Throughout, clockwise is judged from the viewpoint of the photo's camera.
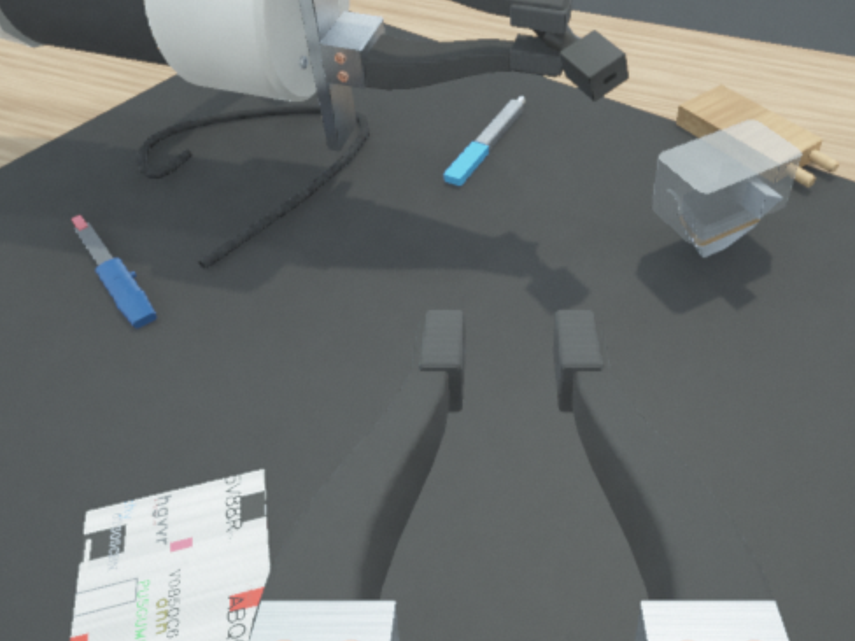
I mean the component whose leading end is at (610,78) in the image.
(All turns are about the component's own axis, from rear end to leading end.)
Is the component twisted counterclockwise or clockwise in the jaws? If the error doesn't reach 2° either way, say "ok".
counterclockwise
